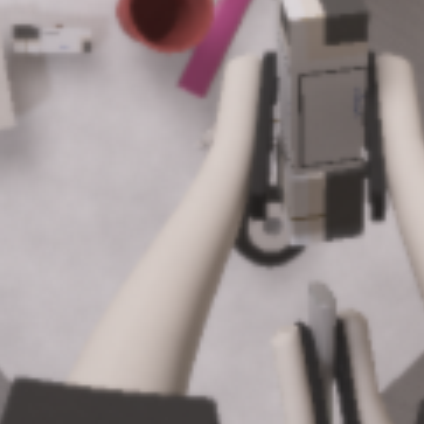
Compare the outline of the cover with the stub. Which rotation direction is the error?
Clockwise
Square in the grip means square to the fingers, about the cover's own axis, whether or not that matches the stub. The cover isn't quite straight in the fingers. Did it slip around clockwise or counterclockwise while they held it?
It slipped around counterclockwise, 11 degrees.
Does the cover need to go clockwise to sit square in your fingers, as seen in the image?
Yes
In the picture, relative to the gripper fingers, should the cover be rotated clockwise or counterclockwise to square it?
It should be rotated clockwise.
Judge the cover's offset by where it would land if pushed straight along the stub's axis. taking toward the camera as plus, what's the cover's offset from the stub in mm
-1.3 mm
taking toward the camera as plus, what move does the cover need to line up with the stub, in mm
+1.3 mm
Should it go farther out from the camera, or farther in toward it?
Farther in toward the camera, 1.3 mm.
